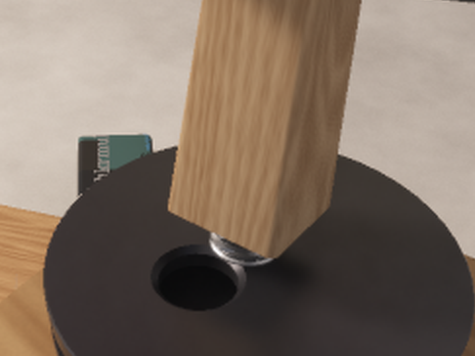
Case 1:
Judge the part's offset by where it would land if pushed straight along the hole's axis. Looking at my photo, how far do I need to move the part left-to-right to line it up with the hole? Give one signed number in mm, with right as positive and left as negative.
-9.5 mm

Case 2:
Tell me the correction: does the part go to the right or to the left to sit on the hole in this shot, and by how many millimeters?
To the left, 9.5 millimeters

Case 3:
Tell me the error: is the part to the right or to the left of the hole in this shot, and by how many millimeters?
To the right, 9.5 millimeters

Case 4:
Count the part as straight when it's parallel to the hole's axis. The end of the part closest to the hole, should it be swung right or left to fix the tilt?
It should be swung right.

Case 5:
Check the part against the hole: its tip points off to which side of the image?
Left

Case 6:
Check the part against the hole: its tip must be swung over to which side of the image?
Right

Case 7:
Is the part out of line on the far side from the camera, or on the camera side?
On the far side from the camera, 9.7 mm.

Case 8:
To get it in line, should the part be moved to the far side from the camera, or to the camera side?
To the camera side, 9.7 mm.

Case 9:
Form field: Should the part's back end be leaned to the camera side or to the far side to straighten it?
The back end should be leaned 5° to the camera side.

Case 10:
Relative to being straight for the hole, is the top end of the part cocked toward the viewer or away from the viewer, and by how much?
Away from the viewer, 5°

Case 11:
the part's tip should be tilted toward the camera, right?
no
